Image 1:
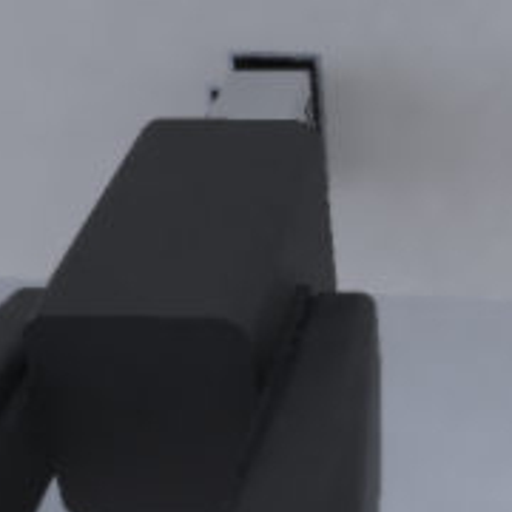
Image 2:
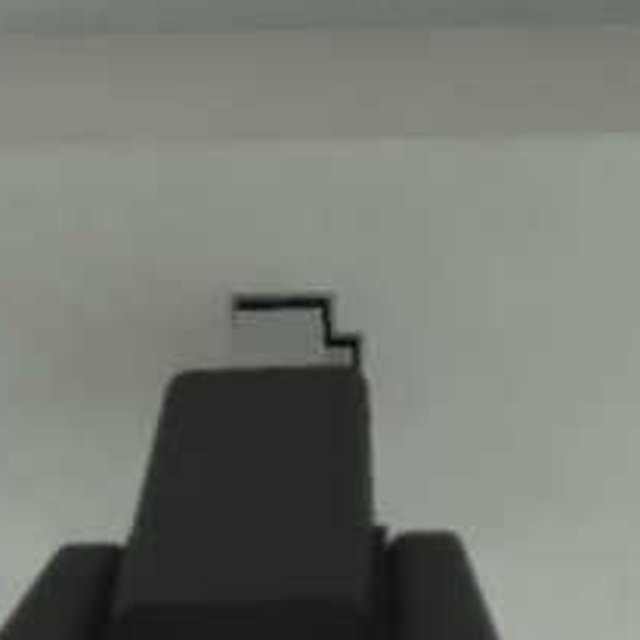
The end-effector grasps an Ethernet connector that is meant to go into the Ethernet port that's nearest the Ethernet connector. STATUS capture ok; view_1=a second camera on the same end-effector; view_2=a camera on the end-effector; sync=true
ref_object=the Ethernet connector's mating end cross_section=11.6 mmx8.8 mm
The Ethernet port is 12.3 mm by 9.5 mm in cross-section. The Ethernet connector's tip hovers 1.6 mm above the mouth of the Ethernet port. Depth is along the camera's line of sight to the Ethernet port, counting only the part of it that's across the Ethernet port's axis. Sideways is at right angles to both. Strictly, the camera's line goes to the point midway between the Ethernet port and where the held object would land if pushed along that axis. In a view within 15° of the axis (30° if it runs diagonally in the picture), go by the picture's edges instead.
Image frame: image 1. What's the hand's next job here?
It's lined up and straight, so push it straight in.
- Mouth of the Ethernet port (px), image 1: (279, 121)
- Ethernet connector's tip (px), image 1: (277, 131)
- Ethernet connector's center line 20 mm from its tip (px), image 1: (230, 243)
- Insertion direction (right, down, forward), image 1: [0.03, -0.56, 0.83]
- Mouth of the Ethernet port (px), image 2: (286, 371)
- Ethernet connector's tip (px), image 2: (284, 377)
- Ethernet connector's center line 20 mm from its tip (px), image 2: (271, 506)
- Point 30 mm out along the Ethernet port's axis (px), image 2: (275, 573)
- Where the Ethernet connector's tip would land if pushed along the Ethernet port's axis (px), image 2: (285, 369)
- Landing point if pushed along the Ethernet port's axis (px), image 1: (281, 124)
